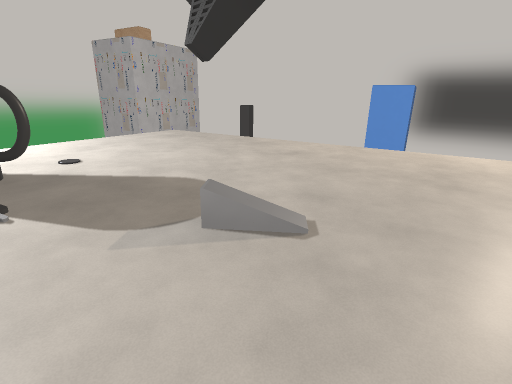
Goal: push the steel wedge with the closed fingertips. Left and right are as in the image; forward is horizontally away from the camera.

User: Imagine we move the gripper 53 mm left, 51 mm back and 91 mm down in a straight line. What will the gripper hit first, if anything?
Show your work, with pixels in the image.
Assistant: Path of the gripper's tip: [197, 53] to [100, 203]
Height above the table: 111 mm to 20 mm
Nothing is in the way.
Answer: Nothing
